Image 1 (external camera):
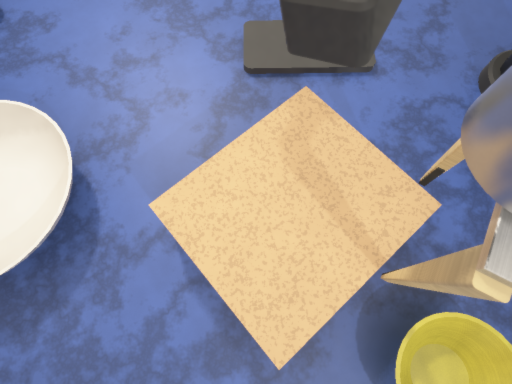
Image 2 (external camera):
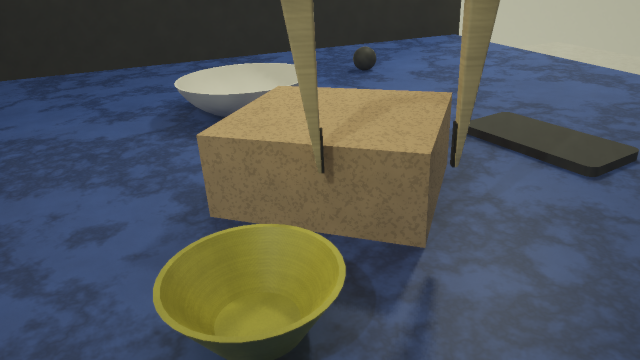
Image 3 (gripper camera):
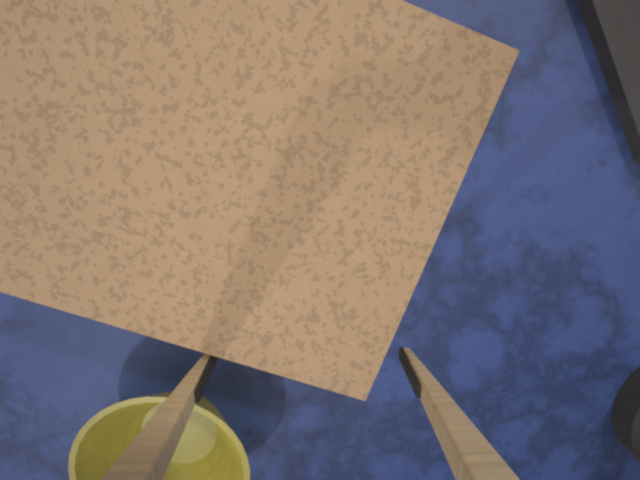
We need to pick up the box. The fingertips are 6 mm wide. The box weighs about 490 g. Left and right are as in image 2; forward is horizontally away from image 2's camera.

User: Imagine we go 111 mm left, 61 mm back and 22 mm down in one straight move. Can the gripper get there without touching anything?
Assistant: No
